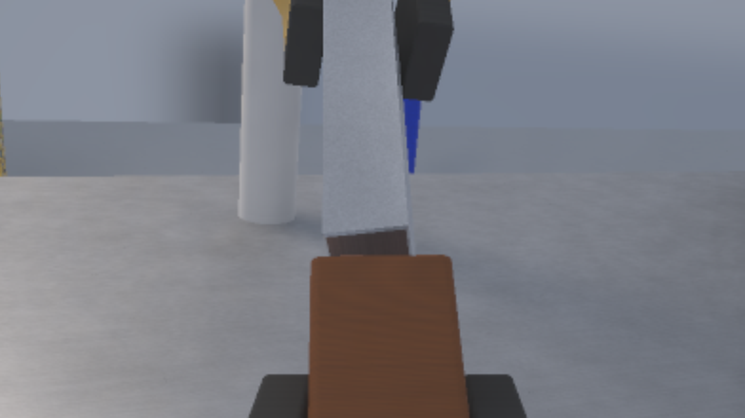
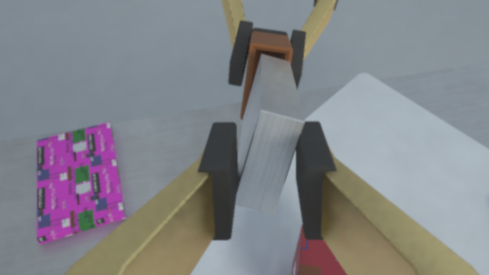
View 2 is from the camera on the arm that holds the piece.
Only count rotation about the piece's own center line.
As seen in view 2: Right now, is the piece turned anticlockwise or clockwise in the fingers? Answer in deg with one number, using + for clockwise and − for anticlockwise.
17

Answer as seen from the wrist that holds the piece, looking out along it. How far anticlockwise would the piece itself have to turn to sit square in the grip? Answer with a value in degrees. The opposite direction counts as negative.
17
